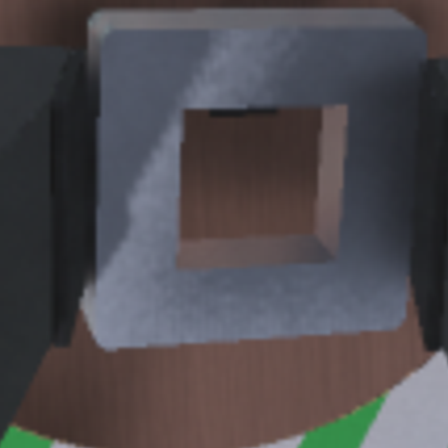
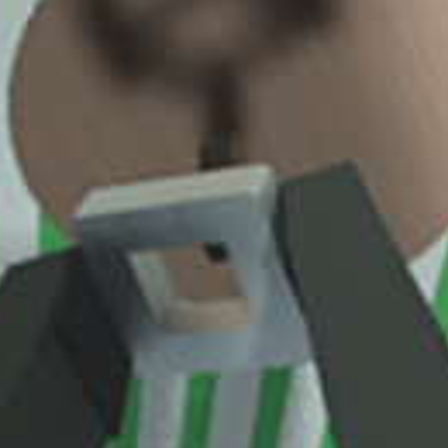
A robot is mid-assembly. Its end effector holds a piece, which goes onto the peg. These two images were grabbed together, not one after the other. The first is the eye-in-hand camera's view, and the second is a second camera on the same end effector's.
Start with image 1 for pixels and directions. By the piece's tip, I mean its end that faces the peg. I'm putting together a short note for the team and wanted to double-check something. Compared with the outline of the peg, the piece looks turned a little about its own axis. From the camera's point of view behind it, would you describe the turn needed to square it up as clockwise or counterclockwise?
Counterclockwise
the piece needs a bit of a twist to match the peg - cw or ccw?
ccw
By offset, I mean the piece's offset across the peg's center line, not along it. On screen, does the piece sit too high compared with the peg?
No
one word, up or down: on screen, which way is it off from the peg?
down
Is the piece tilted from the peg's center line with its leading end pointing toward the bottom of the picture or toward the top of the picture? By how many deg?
up, 10°
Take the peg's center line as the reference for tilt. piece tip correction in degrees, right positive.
13
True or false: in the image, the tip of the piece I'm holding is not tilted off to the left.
False
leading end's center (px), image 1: (242, 162)
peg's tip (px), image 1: (242, 81)
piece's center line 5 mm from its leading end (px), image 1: (256, 180)
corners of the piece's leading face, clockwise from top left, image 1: (87, 9), (402, 7), (380, 299), (80, 317)
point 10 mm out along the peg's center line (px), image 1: (243, 94)
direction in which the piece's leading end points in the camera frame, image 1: [-0.32, -0.31, 0.89]
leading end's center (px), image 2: (207, 260)
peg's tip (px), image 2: (222, 243)
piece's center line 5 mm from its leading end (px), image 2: (197, 282)
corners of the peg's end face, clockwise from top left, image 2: (194, 235), (233, 222), (250, 251), (212, 264)
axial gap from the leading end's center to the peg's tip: 0.0099 m
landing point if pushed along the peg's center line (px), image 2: (209, 215)
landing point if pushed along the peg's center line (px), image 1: (240, 145)
